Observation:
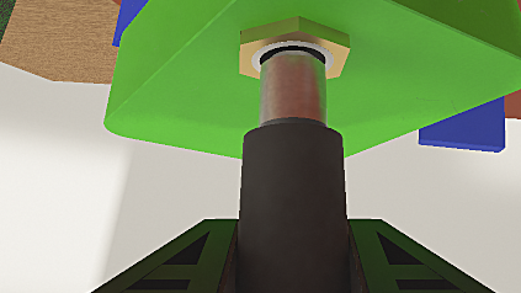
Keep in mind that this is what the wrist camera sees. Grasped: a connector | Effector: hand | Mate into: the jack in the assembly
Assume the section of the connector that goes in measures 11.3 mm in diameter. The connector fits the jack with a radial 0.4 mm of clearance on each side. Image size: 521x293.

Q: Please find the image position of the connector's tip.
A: [293, 60]
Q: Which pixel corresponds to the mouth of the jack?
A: [292, 61]
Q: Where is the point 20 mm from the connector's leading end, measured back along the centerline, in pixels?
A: [293, 178]
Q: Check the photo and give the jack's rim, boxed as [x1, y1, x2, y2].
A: [259, 45, 325, 76]
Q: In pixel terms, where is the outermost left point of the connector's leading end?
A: [270, 60]
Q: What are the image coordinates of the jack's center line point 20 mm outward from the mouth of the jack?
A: [294, 173]
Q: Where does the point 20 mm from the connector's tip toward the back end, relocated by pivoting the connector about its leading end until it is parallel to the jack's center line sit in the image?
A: [294, 177]
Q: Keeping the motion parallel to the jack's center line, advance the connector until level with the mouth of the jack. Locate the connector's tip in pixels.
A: [292, 53]
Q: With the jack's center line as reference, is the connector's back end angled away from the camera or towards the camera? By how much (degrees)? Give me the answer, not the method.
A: 1° away
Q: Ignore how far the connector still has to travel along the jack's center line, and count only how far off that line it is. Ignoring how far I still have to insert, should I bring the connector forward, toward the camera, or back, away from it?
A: I should bring it back.
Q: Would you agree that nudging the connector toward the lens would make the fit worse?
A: Yes
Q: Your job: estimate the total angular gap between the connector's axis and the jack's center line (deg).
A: 1
